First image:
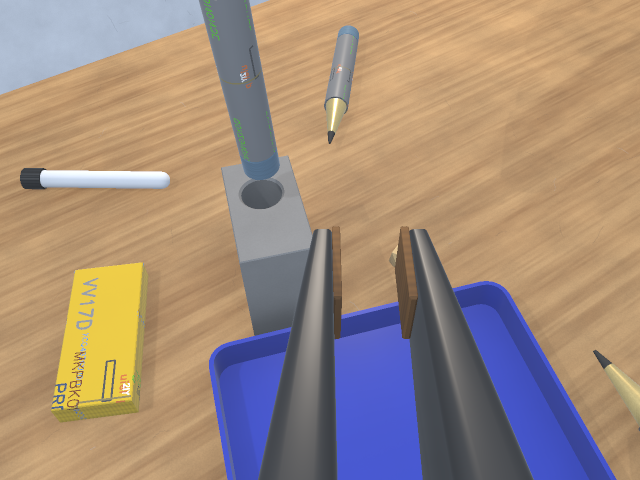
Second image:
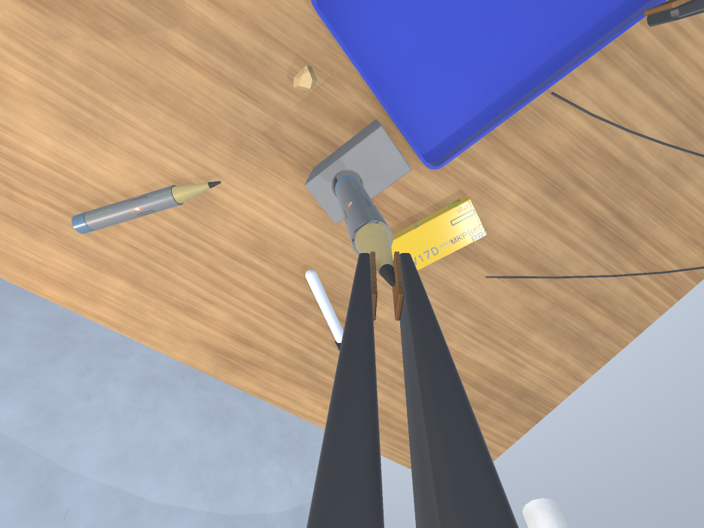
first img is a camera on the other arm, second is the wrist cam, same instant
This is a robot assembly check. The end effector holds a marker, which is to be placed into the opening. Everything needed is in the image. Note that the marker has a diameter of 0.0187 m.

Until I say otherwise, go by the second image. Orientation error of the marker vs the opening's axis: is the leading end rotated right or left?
left
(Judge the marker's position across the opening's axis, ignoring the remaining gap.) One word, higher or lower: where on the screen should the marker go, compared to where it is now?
lower
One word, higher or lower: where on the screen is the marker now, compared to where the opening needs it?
higher
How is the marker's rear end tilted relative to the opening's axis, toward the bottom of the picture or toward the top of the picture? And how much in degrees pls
0°
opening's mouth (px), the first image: [261, 192]
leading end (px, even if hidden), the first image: [261, 167]
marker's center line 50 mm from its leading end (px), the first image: [245, 92]
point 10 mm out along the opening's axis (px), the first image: [259, 179]
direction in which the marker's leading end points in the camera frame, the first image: [0.07, 0.56, 0.83]
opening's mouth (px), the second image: [348, 185]
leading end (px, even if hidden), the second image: [348, 188]
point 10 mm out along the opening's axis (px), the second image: [347, 189]
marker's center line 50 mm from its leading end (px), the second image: [357, 208]
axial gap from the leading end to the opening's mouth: 19.7 mm
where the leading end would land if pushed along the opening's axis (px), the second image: [348, 182]
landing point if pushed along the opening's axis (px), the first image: [265, 194]
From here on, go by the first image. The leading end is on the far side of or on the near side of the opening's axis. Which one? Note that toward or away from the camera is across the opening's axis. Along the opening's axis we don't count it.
near side
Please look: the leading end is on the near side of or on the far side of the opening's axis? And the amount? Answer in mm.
near side, 1.9 mm
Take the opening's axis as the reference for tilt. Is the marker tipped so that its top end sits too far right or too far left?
left
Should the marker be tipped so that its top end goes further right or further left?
right
